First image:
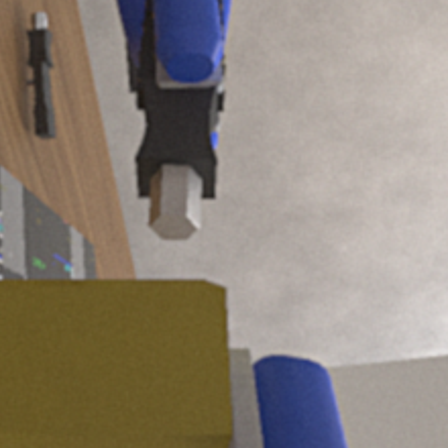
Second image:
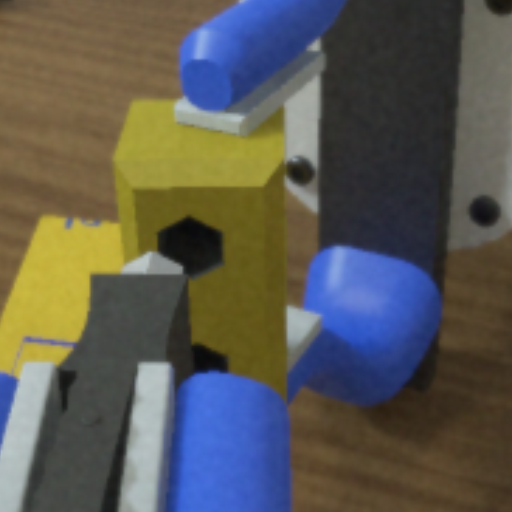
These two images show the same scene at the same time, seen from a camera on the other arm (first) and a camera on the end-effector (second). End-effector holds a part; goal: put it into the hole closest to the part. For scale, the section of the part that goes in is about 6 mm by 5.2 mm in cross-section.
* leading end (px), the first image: (173, 228)
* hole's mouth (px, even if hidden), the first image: (134, 313)
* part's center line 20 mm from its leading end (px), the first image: (179, 101)
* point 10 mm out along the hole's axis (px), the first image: (136, 231)
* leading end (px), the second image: (154, 279)
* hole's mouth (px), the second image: (190, 248)
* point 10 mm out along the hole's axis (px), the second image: (181, 307)
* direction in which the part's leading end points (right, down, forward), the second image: [0.05, -0.45, 0.89]
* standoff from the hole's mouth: 12 mm
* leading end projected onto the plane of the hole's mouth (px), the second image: (168, 211)
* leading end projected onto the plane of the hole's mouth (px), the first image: (174, 321)

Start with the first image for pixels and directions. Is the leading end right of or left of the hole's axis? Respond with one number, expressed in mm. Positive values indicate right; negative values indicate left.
+4

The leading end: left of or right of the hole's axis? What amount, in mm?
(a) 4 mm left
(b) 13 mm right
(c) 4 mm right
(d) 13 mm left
c

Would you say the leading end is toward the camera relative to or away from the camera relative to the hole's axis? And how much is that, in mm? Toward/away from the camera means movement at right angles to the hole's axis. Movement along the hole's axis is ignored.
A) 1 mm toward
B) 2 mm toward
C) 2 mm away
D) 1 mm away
C

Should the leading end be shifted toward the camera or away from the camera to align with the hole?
toward

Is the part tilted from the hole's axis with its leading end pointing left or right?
left

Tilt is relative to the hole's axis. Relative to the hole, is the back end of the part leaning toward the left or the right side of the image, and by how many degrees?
Toward the right side, 2.7 degrees

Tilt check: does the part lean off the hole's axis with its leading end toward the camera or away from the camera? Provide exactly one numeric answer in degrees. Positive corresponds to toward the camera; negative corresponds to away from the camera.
+1.4

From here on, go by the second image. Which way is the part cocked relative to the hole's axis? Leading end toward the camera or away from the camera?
away

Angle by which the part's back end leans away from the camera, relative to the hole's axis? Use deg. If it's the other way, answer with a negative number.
-2.3
